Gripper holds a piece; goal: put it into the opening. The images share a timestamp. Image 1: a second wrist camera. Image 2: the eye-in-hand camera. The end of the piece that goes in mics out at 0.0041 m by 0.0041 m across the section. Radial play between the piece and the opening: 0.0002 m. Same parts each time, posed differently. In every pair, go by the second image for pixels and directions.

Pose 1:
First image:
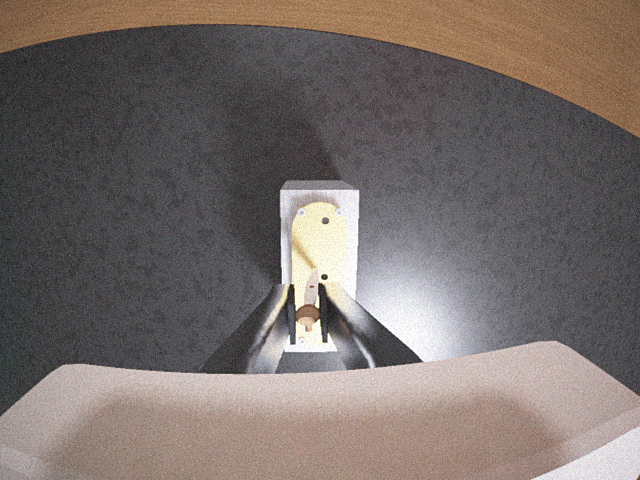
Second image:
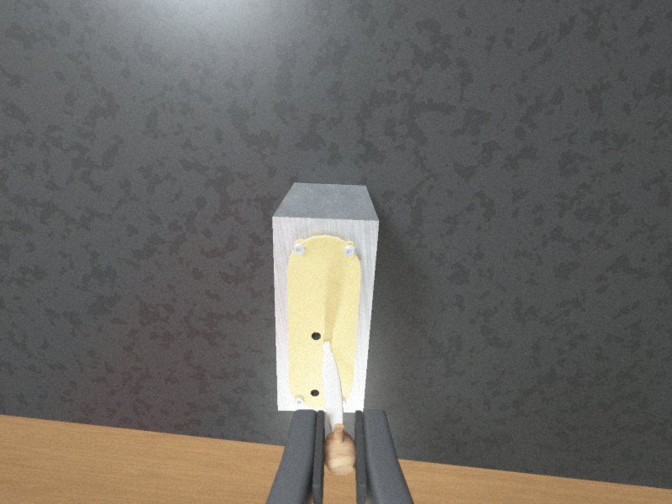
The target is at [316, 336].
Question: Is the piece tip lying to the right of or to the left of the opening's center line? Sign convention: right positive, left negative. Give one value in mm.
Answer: 5.5
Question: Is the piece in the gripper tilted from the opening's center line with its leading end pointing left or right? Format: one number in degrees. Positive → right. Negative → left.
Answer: -6
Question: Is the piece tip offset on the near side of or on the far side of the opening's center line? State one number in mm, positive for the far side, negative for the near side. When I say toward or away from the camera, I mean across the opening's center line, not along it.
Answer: 3.9

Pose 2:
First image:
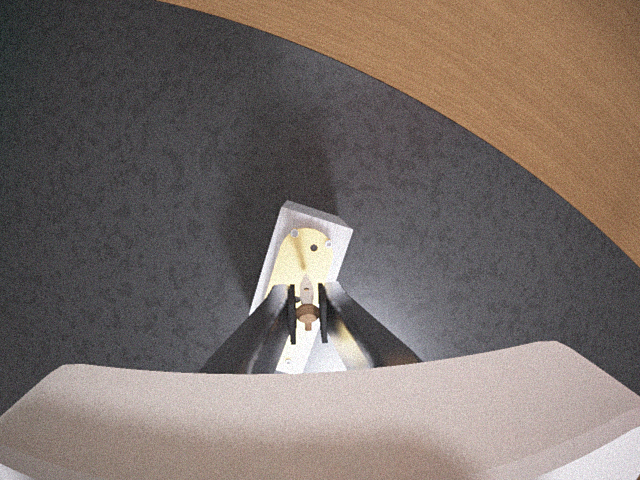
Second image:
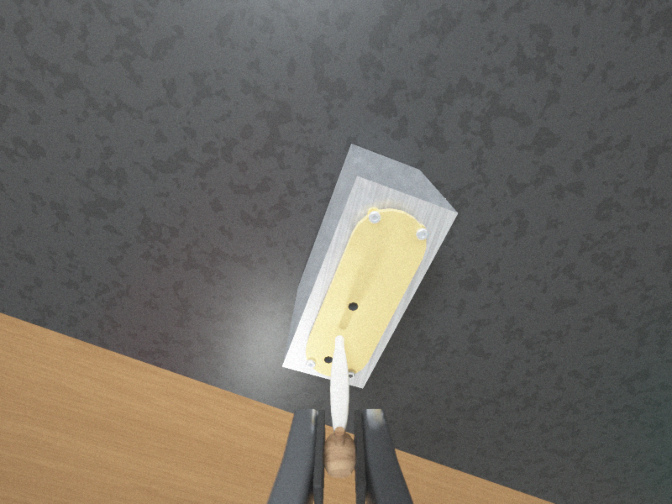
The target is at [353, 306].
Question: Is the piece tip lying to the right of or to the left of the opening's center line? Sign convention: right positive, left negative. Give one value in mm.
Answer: -6.7
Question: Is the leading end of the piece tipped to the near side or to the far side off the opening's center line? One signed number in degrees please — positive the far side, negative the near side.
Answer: 0
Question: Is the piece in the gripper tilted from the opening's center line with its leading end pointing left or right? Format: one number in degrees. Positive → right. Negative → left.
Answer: 0
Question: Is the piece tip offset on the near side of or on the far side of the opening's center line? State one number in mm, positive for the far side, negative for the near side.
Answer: 15.2

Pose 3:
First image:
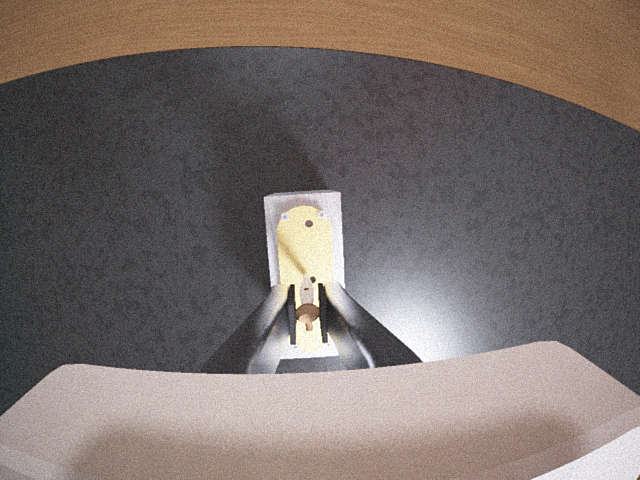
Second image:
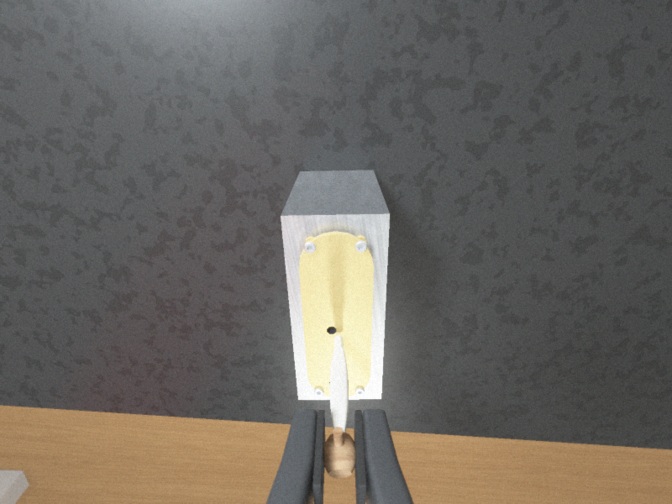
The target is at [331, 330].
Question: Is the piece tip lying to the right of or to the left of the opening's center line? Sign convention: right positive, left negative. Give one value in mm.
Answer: 3.4
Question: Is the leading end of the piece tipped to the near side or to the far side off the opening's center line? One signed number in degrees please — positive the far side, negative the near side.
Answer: 0
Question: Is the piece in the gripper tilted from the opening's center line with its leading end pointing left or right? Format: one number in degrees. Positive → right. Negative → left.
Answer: 0
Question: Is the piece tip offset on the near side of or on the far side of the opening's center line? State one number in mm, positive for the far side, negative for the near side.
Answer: 2.4

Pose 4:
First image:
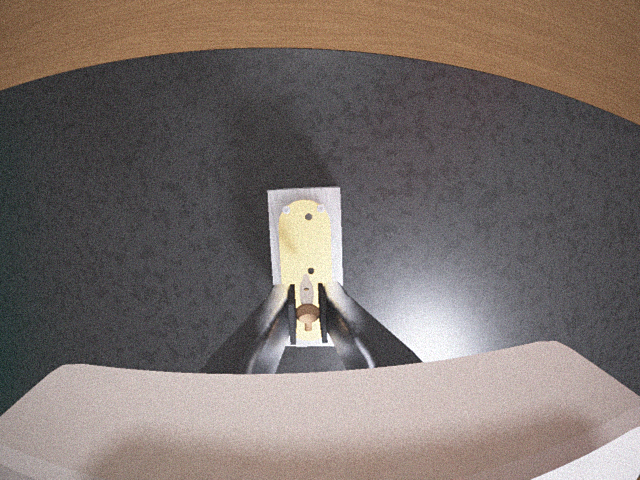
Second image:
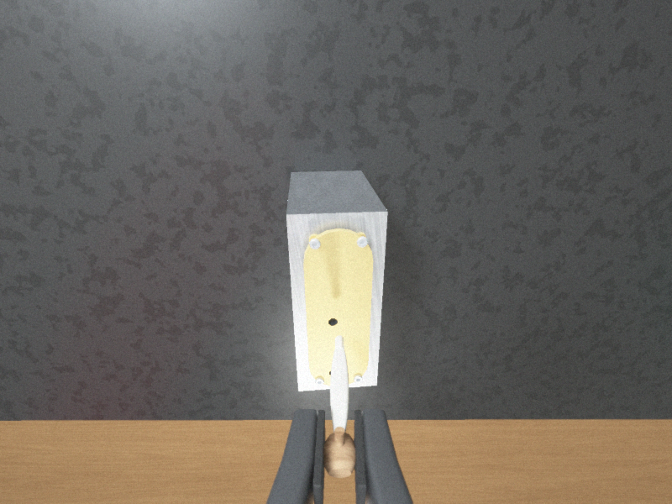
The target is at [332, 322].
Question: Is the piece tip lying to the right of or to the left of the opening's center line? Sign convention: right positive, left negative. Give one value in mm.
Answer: 2.1
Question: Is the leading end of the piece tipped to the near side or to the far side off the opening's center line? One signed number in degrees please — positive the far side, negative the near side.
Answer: 1
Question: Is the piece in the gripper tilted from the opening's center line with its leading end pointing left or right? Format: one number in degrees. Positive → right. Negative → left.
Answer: 5

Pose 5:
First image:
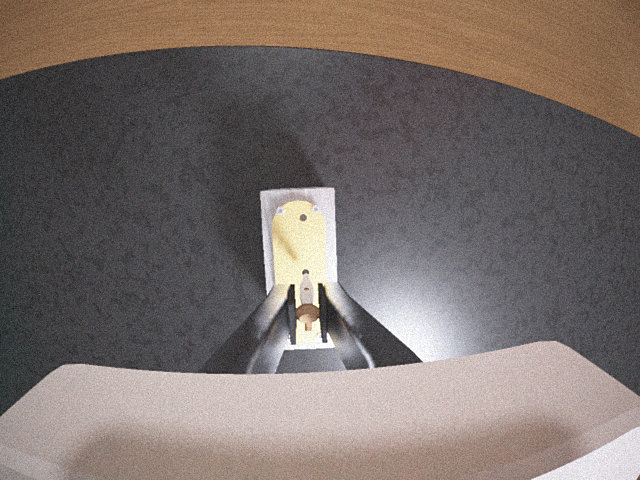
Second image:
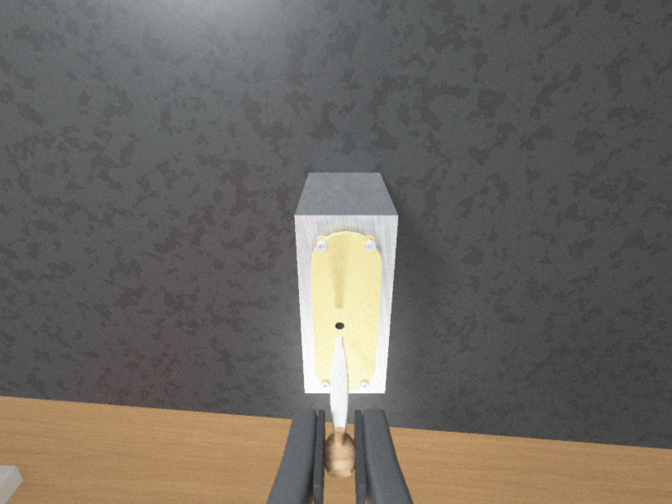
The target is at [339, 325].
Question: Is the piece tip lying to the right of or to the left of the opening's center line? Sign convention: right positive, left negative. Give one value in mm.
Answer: 0.0
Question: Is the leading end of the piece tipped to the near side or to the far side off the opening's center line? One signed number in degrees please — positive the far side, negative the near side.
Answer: 0
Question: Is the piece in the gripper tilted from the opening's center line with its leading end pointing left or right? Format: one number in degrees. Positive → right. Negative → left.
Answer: 0
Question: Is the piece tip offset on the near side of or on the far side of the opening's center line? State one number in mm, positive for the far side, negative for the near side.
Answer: 0.0

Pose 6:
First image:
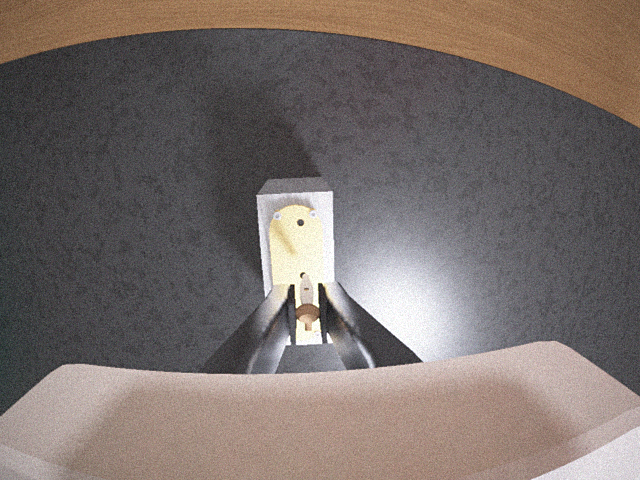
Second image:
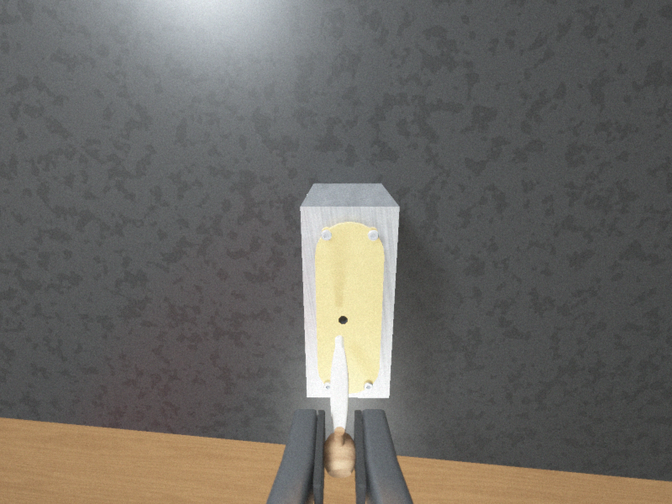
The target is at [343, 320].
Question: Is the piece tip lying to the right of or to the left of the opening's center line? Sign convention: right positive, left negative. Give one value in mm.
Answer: -1.6
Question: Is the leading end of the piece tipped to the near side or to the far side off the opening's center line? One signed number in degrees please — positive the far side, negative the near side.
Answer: -7
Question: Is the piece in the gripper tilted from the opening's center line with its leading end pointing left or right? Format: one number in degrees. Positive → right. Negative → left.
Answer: 0
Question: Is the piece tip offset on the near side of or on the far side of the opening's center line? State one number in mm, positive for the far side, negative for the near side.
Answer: 3.7
